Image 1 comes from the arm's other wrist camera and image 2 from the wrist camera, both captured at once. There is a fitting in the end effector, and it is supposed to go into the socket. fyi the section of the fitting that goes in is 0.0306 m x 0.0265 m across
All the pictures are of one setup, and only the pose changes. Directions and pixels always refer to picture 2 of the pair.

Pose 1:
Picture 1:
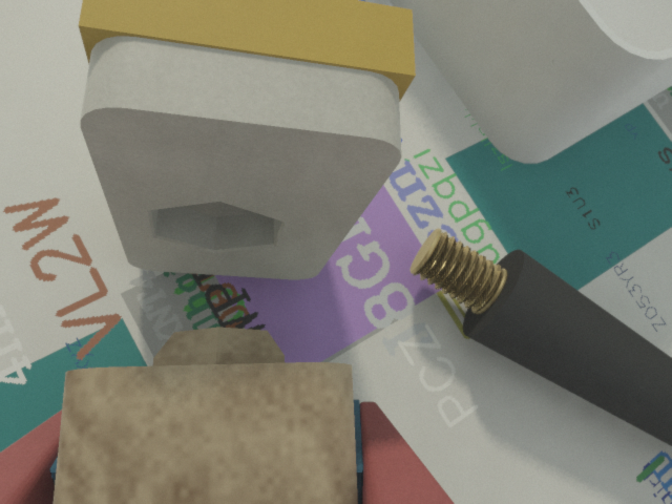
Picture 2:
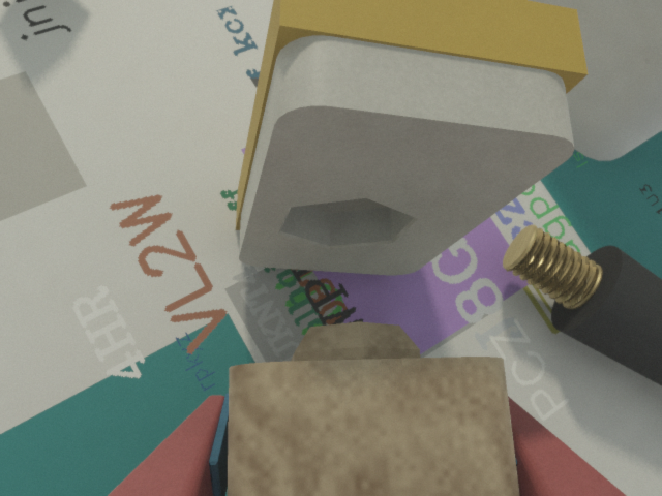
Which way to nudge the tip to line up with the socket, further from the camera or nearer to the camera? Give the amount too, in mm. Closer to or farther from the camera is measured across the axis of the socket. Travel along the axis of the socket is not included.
Nearer, 7.9 mm
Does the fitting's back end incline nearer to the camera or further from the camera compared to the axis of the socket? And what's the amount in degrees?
Further, 2°
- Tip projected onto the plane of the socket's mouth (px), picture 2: [350, 238]
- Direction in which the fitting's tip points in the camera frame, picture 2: [-0.04, -0.96, 0.28]

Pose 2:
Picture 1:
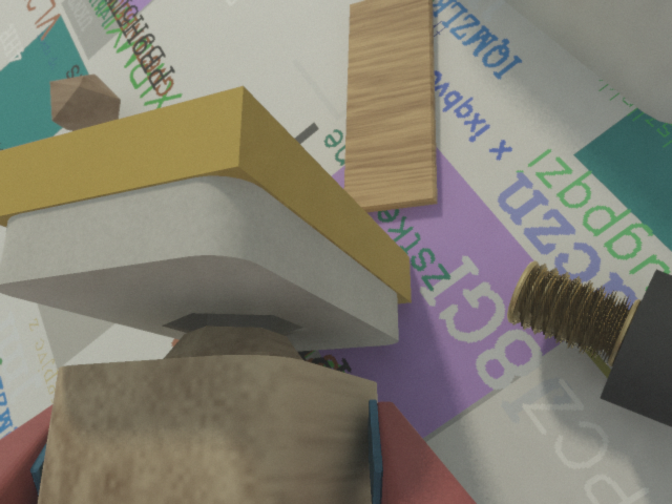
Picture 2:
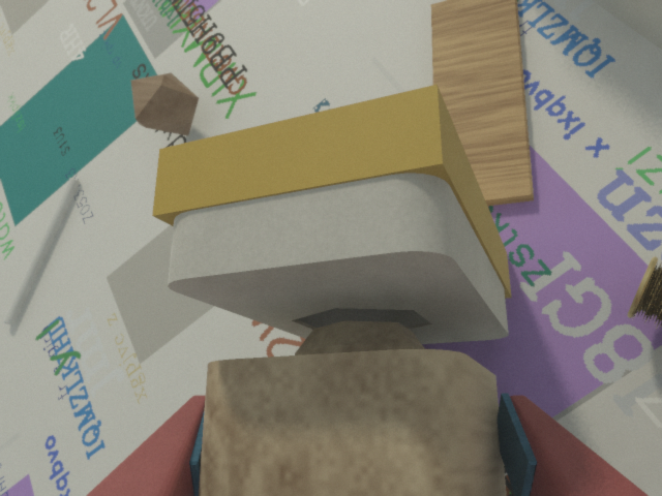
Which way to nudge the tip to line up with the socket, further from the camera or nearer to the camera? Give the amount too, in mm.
0.0 mm
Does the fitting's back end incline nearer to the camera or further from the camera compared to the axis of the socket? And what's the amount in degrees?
0°
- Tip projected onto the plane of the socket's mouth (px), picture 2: [363, 322]
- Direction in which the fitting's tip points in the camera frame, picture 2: [0.00, -0.95, 0.32]
